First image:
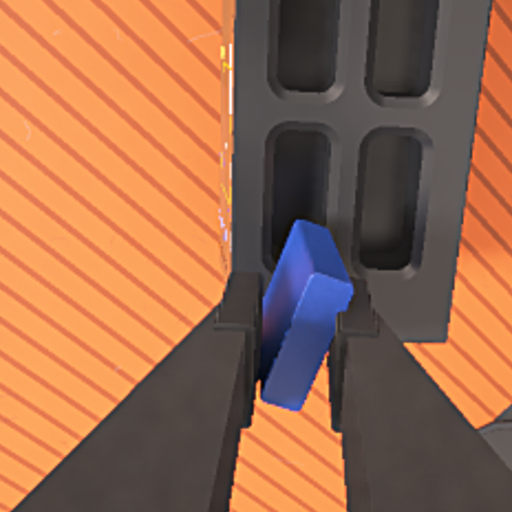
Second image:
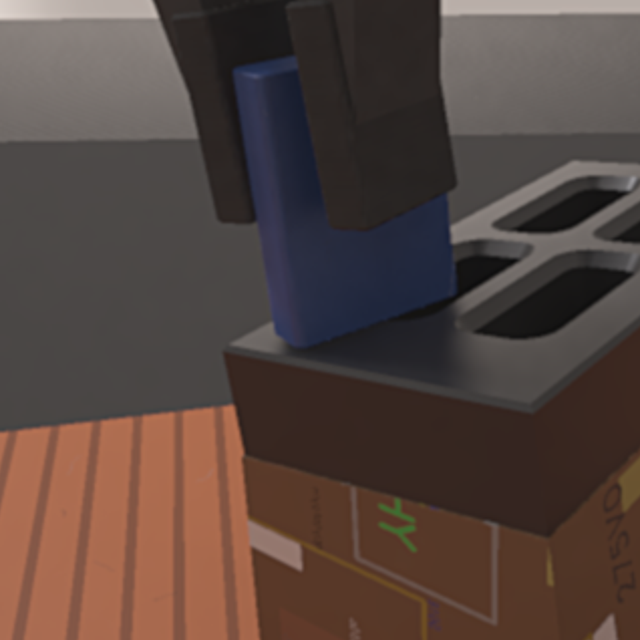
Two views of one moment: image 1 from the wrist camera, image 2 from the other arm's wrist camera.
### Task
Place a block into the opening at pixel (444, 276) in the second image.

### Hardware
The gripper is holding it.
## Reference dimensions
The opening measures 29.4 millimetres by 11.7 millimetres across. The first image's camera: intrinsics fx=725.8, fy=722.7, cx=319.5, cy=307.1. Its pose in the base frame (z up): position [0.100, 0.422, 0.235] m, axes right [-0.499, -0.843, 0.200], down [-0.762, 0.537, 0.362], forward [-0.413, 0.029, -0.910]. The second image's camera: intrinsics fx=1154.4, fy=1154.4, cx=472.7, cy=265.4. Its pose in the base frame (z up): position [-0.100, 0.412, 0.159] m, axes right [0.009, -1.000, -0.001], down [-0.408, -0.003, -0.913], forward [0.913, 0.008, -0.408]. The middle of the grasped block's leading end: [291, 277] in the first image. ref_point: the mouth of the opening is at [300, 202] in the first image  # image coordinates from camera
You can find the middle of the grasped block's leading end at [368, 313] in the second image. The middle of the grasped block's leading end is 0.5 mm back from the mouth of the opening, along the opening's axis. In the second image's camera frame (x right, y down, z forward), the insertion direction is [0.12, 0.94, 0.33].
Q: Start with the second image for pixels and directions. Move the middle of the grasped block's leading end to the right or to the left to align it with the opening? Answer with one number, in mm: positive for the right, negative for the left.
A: 11.5

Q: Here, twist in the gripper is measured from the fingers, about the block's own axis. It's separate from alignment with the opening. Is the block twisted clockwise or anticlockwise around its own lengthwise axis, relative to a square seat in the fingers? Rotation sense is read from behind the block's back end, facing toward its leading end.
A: Clockwise

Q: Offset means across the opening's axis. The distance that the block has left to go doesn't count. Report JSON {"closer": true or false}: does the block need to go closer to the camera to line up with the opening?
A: {"closer": false}

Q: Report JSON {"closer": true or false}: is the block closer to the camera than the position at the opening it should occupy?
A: {"closer": true}

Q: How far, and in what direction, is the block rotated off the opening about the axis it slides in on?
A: 19.0 degrees clockwise

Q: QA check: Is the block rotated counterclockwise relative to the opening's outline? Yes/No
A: No

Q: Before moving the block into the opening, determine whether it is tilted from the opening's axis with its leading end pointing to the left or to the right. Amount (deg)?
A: Left, 1.9°

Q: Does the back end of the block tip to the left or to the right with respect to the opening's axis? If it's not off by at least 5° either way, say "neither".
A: neither

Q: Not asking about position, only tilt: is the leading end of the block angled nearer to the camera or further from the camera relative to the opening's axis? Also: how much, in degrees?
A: Further, 1.9°

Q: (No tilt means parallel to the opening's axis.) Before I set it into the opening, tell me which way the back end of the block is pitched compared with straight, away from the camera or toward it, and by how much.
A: Toward the camera by 1.9°
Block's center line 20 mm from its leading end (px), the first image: [299, 311]
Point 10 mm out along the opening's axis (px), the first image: [301, 214]
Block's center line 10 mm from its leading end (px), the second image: [359, 245]
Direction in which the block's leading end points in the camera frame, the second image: [0.08, 0.93, 0.36]
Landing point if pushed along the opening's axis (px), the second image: [368, 316]
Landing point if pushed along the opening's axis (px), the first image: [291, 276]
